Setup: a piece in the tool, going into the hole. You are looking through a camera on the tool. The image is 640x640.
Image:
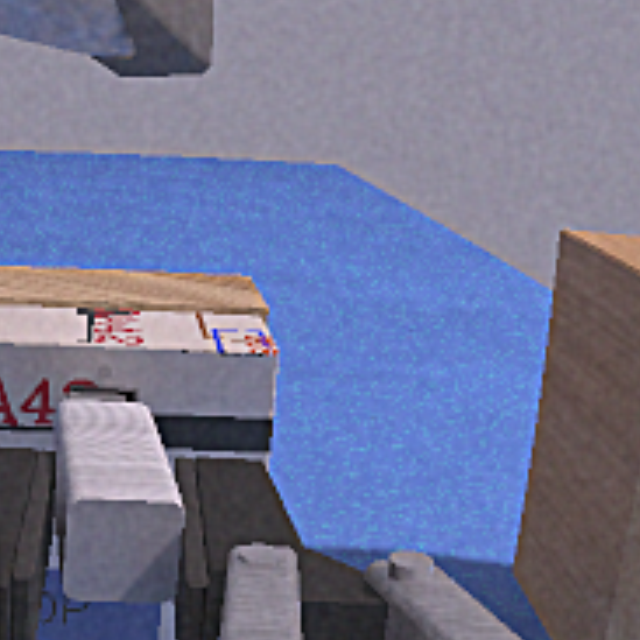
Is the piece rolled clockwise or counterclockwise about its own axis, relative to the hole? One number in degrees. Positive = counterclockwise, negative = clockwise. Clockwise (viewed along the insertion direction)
-2
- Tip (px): (94, 416)

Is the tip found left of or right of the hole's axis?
Left

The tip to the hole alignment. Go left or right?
Right
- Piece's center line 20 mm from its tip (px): (104, 463)
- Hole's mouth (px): (102, 416)

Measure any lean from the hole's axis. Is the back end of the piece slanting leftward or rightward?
It slants rightward.

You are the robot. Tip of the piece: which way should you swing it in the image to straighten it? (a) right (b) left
a
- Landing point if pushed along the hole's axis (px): (94, 413)
